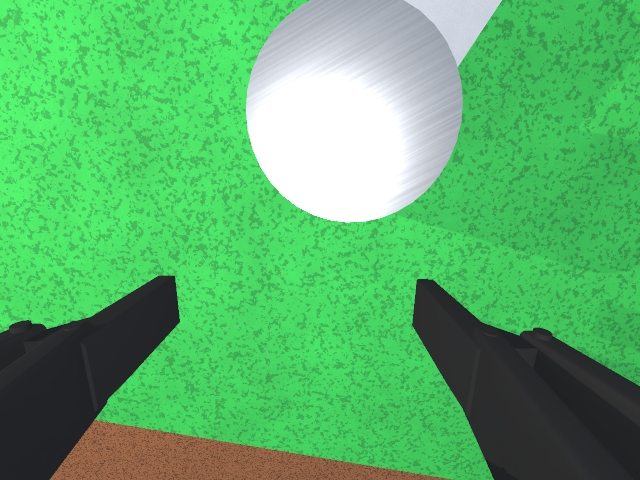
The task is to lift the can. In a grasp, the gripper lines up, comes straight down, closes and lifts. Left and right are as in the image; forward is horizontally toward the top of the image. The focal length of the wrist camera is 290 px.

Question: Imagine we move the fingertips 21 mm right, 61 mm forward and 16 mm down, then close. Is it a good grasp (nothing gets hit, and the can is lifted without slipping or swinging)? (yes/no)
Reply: yes
